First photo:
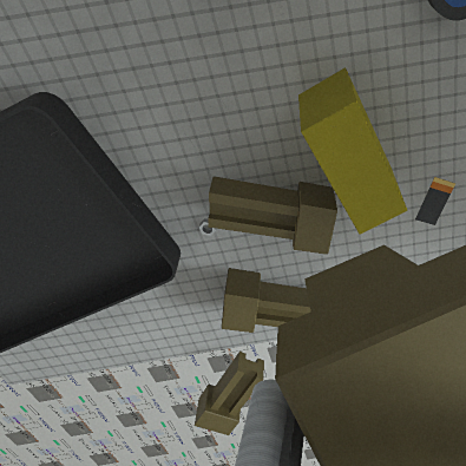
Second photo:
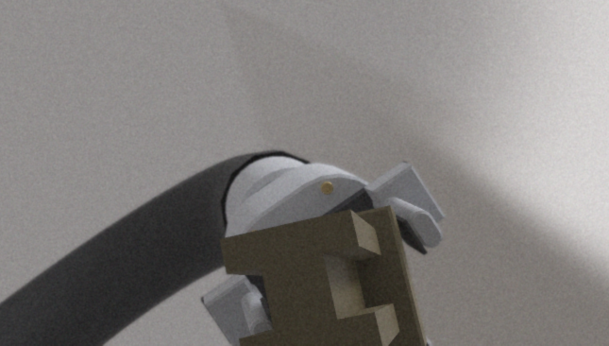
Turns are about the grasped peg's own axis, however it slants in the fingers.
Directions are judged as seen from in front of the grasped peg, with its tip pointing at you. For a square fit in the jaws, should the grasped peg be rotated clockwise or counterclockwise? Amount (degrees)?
counterclockwise, 22°
